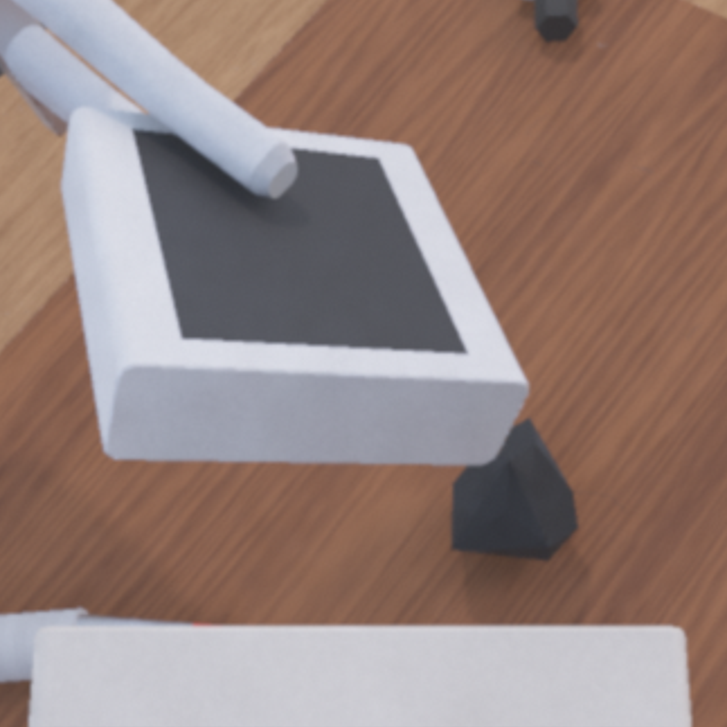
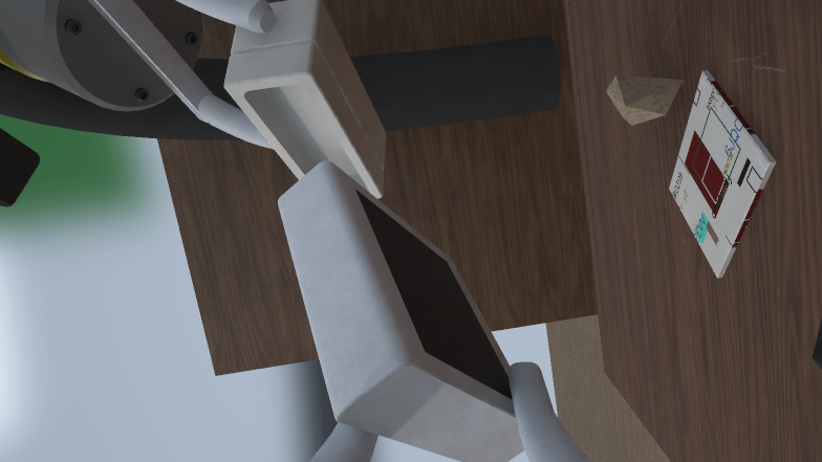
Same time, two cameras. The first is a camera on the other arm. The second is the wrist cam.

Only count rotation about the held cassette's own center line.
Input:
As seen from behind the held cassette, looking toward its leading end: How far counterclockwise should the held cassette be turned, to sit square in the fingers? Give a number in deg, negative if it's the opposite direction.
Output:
-34.0
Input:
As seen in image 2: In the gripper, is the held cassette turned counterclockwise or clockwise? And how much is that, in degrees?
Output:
34.0° counterclockwise
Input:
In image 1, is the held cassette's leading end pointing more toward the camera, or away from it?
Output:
Toward
